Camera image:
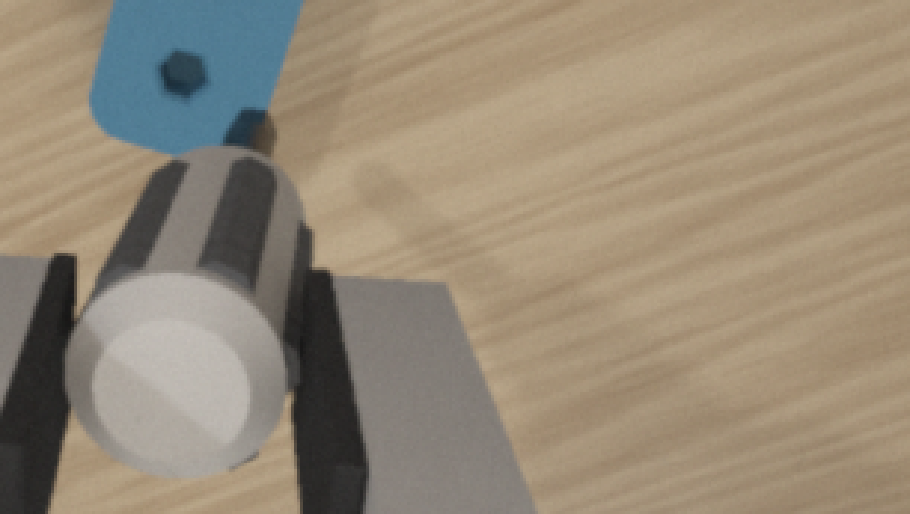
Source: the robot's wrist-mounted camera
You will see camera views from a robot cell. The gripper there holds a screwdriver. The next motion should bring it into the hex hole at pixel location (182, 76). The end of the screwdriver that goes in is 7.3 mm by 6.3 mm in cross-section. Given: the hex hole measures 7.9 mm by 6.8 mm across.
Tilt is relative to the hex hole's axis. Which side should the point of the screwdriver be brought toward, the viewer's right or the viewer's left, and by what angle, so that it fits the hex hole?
The viewer's left, 3°

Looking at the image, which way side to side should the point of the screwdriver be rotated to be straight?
Left

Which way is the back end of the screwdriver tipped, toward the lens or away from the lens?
Toward the lens

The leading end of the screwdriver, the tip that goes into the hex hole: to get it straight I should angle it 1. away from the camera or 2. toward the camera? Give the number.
2

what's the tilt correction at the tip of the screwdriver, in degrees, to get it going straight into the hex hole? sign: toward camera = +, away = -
+6°

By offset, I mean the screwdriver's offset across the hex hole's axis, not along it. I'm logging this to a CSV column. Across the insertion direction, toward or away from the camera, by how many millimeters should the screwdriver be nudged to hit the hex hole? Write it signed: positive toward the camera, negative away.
1.0

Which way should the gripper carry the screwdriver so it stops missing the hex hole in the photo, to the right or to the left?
It should carry it to the left.

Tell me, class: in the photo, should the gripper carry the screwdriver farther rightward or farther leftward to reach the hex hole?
It should carry it farther leftward.

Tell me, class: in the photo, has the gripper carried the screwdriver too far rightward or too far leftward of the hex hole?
It has carried it too far rightward.

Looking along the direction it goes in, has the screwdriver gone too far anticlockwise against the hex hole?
Yes
